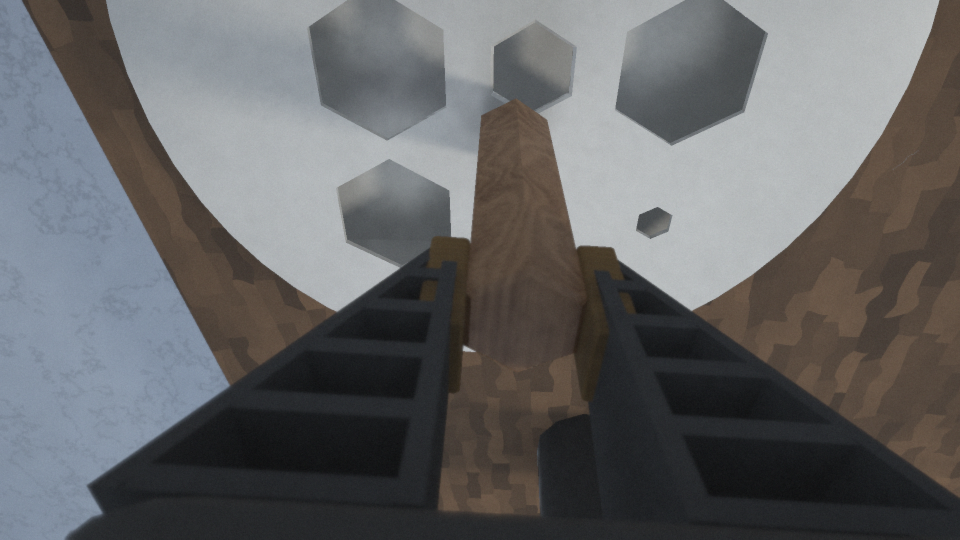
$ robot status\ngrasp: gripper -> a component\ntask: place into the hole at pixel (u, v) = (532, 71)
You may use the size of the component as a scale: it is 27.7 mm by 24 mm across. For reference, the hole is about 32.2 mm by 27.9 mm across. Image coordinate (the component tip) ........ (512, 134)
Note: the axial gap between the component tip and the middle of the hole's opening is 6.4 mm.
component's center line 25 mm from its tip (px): (514, 161)
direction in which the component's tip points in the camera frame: [0.03, -0.56, 0.83]
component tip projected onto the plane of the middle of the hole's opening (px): (512, 128)
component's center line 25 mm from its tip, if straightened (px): (512, 164)
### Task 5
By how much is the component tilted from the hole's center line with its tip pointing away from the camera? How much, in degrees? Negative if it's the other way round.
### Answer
3
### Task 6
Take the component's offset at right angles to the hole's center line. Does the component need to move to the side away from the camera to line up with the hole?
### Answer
No
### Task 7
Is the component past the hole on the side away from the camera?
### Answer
Yes
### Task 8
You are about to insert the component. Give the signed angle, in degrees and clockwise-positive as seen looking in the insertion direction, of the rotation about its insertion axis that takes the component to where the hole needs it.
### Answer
-3°
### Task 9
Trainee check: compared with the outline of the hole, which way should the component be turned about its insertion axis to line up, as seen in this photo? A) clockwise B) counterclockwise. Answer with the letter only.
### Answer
B
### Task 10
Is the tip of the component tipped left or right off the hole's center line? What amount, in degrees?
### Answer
1° left
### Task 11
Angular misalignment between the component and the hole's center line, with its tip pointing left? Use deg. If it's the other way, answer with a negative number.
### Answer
1
